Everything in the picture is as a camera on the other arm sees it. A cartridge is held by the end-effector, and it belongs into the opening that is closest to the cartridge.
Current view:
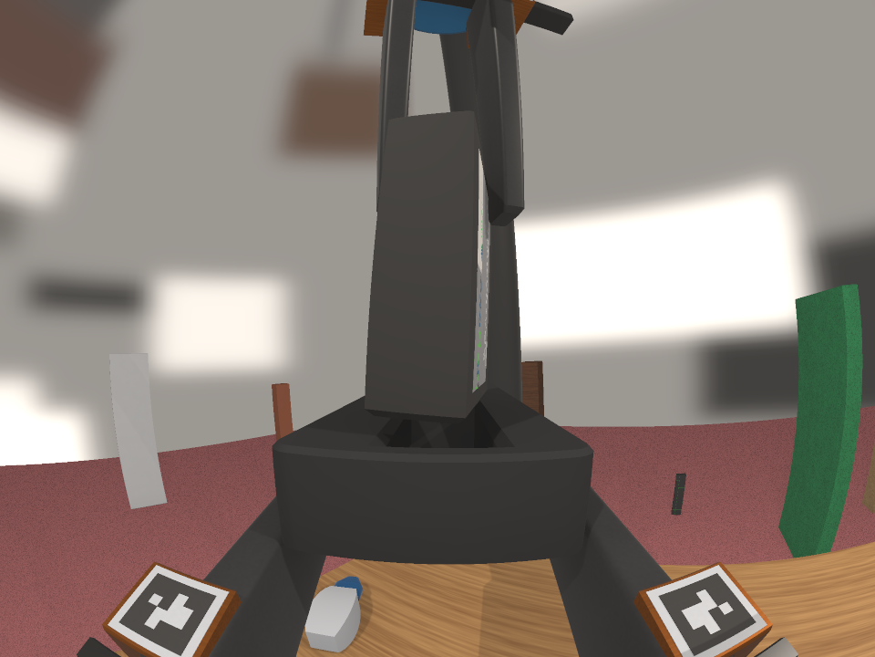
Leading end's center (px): [441, 403]
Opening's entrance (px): [442, 416]
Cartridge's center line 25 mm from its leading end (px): [446, 305]
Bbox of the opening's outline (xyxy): [380, 400, 501, 444]
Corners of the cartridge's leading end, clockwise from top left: [374, 415], [433, 391], [482, 394], [458, 424]
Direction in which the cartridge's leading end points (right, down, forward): [-0.05, 1.00, -0.07]
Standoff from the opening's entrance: 3 mm
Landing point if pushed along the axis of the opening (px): [441, 414]
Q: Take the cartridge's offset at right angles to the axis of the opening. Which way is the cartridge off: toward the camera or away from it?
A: Away from the camera, 3 mm.
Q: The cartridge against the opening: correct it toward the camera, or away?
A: toward the camera
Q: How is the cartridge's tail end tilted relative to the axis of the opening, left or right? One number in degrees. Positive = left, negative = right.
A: -2.3
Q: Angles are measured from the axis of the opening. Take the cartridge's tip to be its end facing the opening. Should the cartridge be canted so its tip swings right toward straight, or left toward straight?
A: Right
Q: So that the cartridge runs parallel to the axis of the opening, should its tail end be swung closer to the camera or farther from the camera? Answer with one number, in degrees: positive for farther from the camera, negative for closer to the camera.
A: -0.1
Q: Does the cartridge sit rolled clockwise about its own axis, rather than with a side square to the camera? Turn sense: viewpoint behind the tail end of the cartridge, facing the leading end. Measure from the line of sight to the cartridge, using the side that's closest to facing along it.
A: Yes
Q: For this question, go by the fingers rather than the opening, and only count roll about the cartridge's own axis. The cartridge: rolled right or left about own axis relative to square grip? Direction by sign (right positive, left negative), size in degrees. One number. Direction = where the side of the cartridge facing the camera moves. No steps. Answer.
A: -24.6
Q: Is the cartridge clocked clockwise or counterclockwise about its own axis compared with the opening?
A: Clockwise
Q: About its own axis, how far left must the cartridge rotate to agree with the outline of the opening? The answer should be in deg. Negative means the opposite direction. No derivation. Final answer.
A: -10.8
